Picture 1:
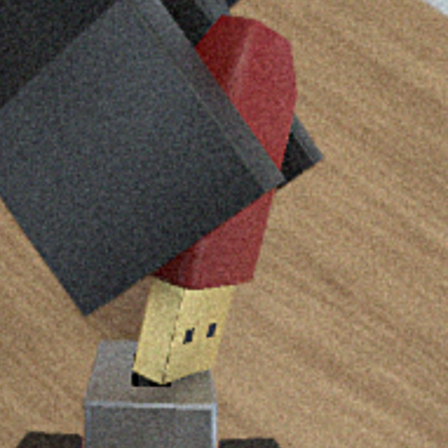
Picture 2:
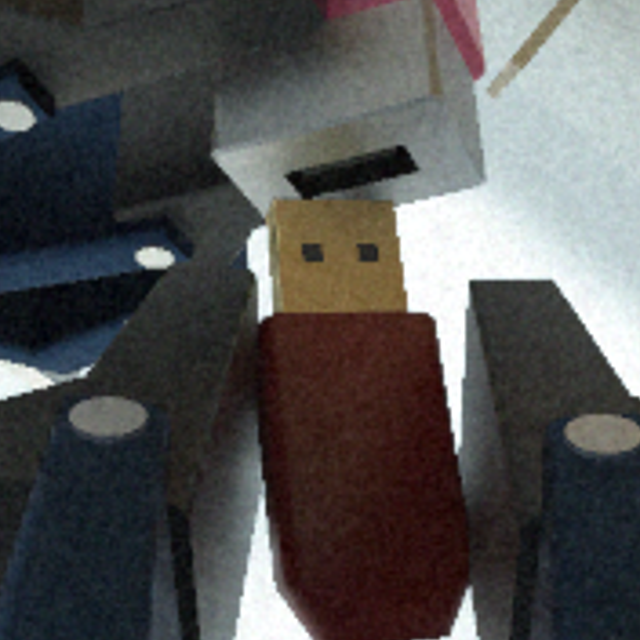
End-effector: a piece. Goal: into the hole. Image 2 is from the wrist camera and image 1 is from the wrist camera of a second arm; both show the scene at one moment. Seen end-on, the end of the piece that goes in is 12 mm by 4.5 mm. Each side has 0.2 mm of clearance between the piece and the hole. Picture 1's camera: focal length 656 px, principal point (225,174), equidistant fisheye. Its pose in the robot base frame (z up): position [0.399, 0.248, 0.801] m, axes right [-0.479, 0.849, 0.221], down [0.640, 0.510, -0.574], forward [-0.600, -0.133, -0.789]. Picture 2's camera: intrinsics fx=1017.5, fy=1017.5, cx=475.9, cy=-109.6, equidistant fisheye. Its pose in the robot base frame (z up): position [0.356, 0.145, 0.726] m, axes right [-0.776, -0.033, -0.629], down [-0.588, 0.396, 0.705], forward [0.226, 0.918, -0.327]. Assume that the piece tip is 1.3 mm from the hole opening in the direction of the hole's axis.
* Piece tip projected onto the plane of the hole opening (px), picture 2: (329,196)
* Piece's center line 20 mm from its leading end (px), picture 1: (212,211)
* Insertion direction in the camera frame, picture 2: [-0.10, -0.63, 0.77]
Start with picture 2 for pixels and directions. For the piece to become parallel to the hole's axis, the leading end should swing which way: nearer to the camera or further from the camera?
Further
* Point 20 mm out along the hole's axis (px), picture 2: (358,363)
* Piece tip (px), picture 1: (174,369)
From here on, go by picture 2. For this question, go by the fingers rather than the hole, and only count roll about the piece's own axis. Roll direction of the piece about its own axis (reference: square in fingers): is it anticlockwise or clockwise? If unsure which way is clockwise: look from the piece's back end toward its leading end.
Clockwise
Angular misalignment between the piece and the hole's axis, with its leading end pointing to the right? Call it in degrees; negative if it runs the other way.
-4
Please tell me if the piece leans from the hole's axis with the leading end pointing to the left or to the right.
Left
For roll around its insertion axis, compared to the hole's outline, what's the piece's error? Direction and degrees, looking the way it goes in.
Clockwise 35°
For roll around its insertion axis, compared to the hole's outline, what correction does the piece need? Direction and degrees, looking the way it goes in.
Counterclockwise 35°
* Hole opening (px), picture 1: (151,368)
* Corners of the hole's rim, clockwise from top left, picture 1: (134,352), (169,353), (170,387), (130,386)
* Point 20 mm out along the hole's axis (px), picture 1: (155,213)
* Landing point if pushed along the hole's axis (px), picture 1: (174,379)
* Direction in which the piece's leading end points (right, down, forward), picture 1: [-0.24, 0.97, 0.04]
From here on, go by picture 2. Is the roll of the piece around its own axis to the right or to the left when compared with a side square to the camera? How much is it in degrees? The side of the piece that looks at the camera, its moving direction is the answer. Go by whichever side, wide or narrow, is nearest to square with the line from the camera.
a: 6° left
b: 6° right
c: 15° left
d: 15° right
d
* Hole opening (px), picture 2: (351,172)
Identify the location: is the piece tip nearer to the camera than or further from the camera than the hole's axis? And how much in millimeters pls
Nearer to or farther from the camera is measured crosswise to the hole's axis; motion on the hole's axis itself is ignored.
Further, 4 mm
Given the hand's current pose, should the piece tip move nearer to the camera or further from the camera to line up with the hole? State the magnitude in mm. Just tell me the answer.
Nearer, 4 mm
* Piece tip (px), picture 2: (329,207)
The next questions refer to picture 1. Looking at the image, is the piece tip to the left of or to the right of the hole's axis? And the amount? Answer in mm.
Right, 3 mm
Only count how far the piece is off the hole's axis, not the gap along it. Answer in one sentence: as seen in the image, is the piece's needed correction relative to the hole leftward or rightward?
Its needed correction is leftward.
